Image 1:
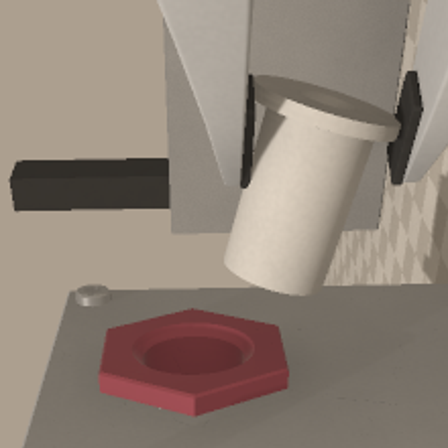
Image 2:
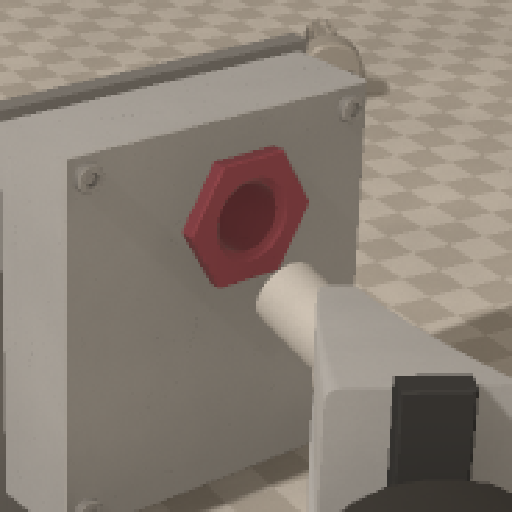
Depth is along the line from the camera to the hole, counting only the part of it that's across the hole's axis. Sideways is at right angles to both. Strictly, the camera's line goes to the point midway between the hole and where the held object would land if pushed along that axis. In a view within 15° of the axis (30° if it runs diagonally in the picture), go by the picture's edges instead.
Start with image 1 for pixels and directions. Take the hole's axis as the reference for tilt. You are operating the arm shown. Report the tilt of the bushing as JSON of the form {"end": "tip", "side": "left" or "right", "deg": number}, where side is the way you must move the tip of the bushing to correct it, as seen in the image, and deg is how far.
{"end": "tip", "side": "right", "deg": 15}
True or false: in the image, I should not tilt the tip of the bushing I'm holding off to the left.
True
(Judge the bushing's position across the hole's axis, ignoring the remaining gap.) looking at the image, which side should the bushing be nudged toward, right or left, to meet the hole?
left
